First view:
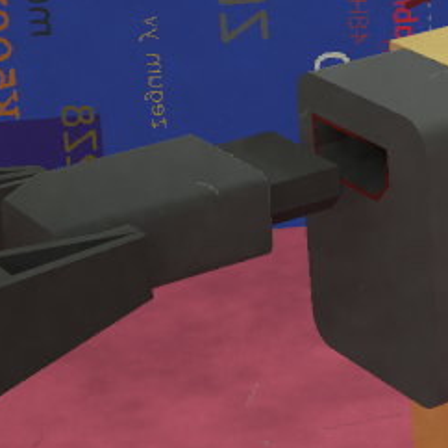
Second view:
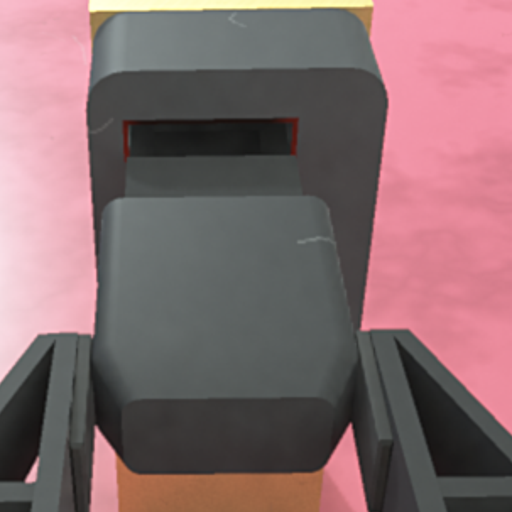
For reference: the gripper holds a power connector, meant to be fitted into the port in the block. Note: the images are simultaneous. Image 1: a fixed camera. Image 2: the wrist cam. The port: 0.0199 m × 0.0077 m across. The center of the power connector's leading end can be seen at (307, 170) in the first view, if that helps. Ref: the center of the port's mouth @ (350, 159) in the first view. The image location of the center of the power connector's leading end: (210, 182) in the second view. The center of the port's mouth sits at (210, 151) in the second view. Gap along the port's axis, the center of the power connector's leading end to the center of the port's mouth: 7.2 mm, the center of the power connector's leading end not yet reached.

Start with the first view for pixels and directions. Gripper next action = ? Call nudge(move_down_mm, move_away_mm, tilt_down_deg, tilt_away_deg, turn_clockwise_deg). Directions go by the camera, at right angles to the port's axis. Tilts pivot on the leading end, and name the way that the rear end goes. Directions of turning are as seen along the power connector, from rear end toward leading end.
nudge(0.1, -0.1, 0, 0, 0)
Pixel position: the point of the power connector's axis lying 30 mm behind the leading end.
(119, 223)
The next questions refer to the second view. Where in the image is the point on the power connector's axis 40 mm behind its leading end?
(225, 413)
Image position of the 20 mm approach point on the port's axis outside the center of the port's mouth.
(216, 244)
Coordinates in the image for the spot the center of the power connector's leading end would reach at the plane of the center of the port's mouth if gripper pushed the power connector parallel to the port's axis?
(208, 151)
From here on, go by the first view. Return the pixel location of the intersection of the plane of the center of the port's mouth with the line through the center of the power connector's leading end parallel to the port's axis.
(349, 159)
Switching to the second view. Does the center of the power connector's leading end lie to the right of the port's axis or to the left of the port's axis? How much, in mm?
0 mm
